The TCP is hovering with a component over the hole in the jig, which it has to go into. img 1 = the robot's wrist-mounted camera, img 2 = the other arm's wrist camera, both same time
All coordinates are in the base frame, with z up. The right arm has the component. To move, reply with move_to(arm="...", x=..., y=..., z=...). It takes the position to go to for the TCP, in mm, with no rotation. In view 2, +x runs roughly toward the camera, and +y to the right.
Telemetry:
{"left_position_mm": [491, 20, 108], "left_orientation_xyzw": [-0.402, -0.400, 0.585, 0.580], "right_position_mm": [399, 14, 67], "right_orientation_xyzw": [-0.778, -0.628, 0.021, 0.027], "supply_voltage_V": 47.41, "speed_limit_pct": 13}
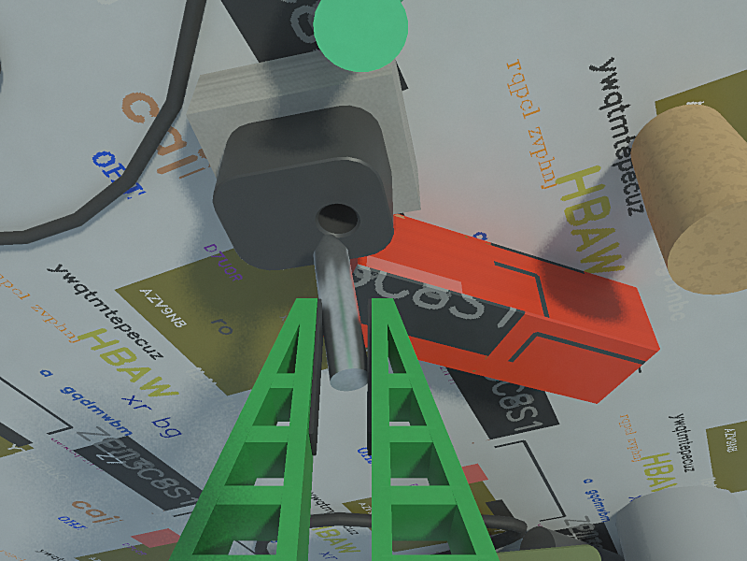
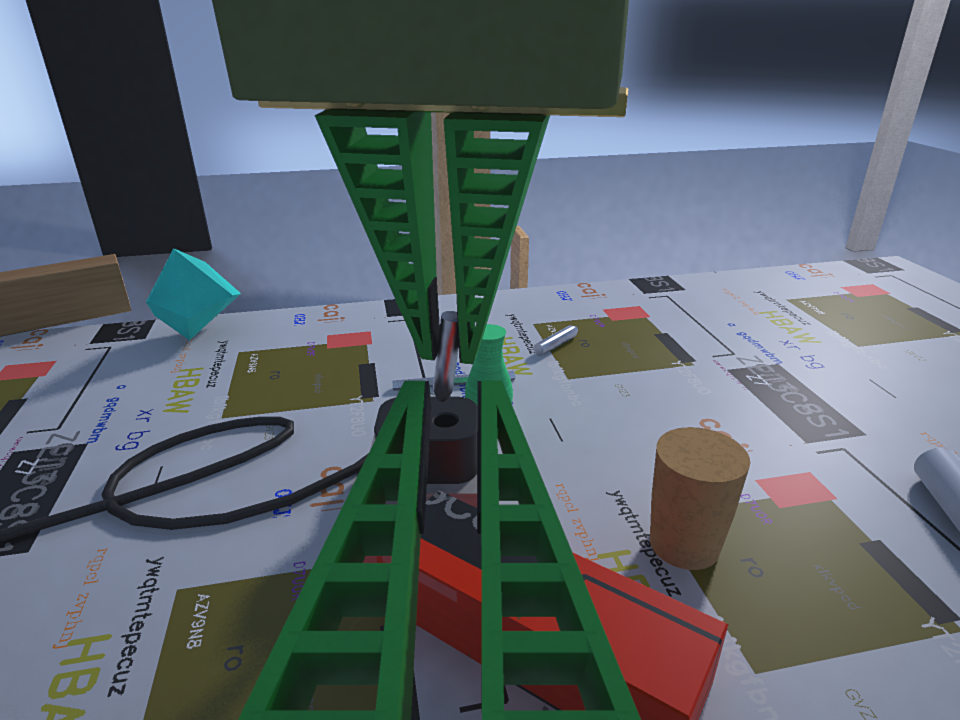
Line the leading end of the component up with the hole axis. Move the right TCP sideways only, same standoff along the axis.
move_to(arm="right", x=401, y=15, z=67)
